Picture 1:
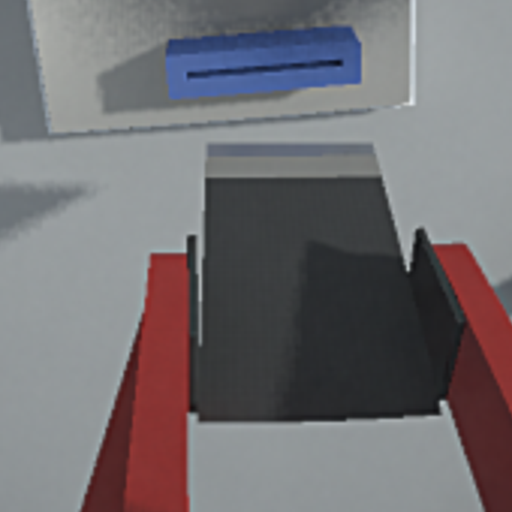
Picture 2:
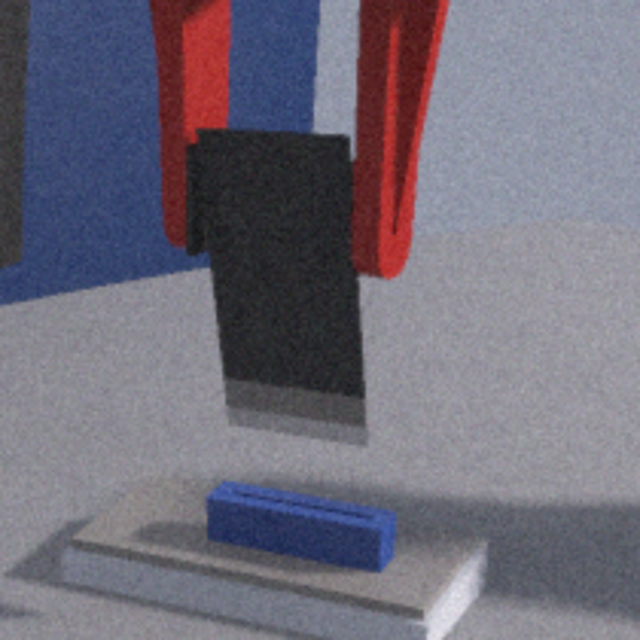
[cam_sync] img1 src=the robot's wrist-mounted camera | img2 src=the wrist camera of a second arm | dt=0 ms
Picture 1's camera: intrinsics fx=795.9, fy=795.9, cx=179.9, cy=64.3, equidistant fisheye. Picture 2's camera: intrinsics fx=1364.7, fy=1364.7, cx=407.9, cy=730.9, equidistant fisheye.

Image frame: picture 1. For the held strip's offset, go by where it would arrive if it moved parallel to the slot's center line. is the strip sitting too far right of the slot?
yes
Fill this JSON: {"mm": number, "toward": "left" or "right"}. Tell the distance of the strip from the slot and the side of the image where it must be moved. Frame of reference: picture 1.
{"mm": 1, "toward": "left"}
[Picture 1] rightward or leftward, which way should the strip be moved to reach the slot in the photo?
leftward
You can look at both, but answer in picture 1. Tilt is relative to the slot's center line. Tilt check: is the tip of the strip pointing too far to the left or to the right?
right
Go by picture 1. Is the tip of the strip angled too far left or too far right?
Too far right
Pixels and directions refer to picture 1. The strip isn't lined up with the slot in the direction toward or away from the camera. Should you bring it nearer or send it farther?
Nearer
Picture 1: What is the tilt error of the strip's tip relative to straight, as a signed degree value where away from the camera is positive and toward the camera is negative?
-7°
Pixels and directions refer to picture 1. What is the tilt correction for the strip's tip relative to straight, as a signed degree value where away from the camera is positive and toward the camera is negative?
+7°
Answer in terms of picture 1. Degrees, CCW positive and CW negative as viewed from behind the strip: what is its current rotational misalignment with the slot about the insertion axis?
-4°
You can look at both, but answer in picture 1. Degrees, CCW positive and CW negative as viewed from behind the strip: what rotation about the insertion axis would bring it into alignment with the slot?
4°
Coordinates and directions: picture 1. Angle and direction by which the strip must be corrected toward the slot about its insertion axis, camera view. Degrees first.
4° counterclockwise
